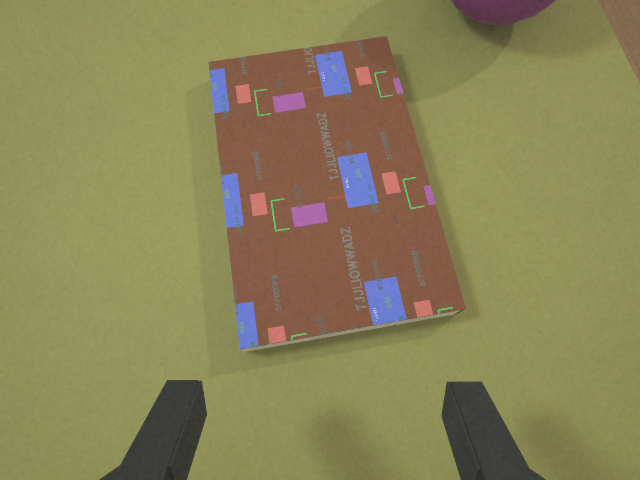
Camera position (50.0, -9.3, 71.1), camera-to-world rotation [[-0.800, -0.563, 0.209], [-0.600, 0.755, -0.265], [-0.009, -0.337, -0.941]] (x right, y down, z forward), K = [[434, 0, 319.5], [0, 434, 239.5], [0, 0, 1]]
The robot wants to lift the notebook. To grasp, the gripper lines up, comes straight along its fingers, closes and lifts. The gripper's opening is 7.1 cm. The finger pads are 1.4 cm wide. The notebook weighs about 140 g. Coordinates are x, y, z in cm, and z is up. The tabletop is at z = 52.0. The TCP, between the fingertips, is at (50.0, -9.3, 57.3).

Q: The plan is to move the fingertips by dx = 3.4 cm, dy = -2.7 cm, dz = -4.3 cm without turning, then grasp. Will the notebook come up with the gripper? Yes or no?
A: No

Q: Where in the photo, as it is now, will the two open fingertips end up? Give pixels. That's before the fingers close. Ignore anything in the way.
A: (213, 291) and (381, 292)

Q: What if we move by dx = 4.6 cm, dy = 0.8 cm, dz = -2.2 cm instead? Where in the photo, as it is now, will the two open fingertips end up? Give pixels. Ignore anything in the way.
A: (111, 333) and (306, 334)

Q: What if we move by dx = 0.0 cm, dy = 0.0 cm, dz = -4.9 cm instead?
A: (236, 397) and (412, 398)

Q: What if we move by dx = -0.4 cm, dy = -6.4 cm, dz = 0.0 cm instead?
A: (341, 241) and (554, 242)
